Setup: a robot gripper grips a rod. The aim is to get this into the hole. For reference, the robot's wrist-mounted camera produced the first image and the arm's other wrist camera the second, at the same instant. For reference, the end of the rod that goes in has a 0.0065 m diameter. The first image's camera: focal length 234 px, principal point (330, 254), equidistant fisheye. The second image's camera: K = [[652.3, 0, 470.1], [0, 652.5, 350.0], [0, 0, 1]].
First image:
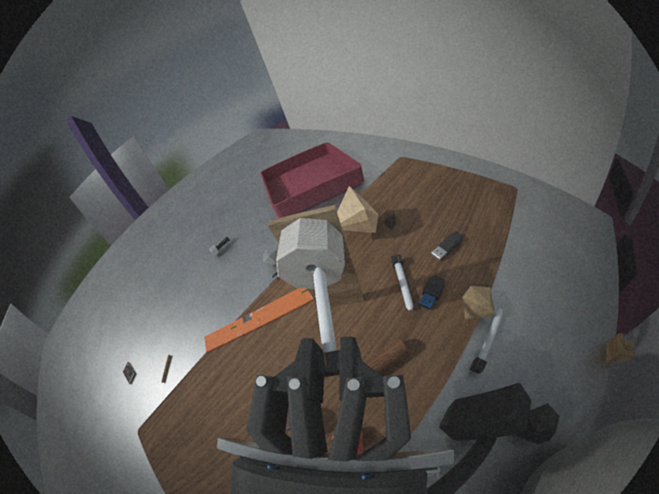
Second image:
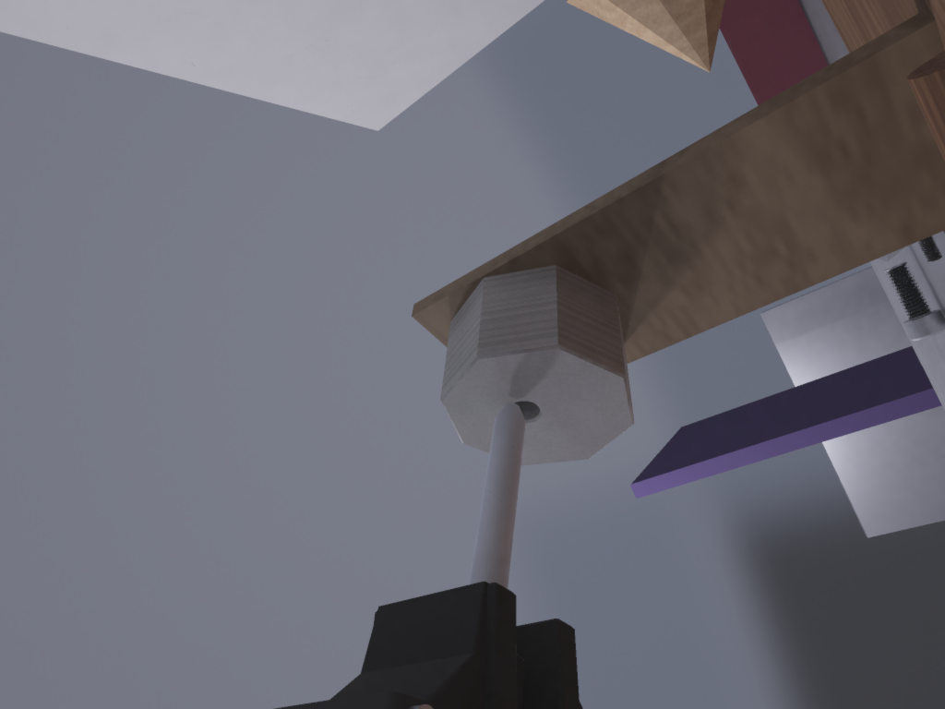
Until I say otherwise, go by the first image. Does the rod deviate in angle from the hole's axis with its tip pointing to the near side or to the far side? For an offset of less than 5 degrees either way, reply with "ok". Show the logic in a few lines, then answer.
Tip at (318, 269)
50 mm back along its center line: (330, 351)
If it were straight, that would be at (317, 353)
The difference has a component of 1.1 px to the near side
At about 0.63 px/mm, that's 1.1 / 0.63 = 1.7 mm
Its back end leans asin(1.7 / 50) = 2° that way, so its tip points to the far side
Final answer: ok

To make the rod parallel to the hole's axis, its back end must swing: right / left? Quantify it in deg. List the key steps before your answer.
Tip at (318, 269)
50 mm back along its center line: (330, 351)
If it were straight, that would be at (317, 353)
The difference has a component of 12.0 px right
At about 2.15 px/mm, that's 12.0 / 2.15 = 5.6 mm
Its back end leans asin(5.6 / 50) = 6° that way, so its tip points left
Final answer: 6 degrees left

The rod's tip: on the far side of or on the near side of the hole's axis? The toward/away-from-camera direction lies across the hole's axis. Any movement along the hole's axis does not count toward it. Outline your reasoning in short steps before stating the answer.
The first image: tip at (318, 269), hole at (311, 268)
The second image: tip at (511, 408), hole at (524, 412)
Let g be the gap along the axis, d the offset away from the first image's camera, and s the offset to the right in the first image
s ≈ 4.0 mm
In the first image it looks 0.4 mm out along the axis: 0.79 g + 0.61 d - 0.01 s = 0.4
In the second image it looks -2.7 mm across the axis (right is positive): 0.96 d - 0.3 s = -2.7
Solving: g = 1.8 mm, d = -1.6 mm
Final answer: near side
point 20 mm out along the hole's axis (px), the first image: (310, 297)
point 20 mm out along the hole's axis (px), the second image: (522, 492)
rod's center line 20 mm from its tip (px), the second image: (501, 484)
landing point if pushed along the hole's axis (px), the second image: (512, 402)
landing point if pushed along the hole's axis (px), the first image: (318, 267)
